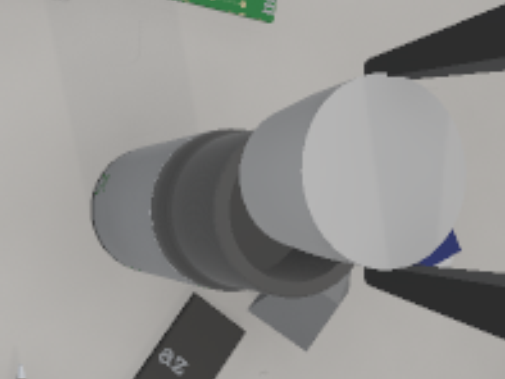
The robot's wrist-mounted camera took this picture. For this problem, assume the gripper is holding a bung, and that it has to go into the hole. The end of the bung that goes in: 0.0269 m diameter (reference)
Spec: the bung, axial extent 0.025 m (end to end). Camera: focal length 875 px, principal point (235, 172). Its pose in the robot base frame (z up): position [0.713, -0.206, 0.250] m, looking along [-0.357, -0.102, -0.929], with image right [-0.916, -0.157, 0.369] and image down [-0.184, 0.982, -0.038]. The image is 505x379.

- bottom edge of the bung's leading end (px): (305, 247)
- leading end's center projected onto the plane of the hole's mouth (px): (261, 179)
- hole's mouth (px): (296, 210)
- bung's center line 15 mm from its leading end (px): (351, 173)
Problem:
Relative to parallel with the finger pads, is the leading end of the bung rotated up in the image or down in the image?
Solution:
down
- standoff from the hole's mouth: 18 mm
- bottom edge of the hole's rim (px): (298, 282)
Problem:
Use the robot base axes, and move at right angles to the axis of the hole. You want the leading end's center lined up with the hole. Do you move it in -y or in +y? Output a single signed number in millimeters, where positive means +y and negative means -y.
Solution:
4
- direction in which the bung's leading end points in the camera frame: [-0.42, 0.04, 0.90]
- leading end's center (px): (303, 176)
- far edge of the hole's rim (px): (359, 207)
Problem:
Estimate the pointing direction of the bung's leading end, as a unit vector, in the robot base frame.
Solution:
[0.06, 0.01, -1.00]
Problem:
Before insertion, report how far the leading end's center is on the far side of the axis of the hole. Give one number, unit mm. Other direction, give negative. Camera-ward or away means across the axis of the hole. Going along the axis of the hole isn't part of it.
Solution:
-7
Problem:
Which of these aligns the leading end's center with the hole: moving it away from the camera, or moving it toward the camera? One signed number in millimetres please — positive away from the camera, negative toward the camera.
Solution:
7
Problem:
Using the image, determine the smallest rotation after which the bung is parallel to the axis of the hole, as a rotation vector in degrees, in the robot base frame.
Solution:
[-1, 3, 0]
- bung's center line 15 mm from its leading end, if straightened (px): (346, 173)
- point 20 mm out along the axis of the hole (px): (347, 210)
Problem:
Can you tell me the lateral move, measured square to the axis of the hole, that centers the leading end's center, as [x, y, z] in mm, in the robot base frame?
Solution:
[-8.1, 4.5, 0.0]
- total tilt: 3°
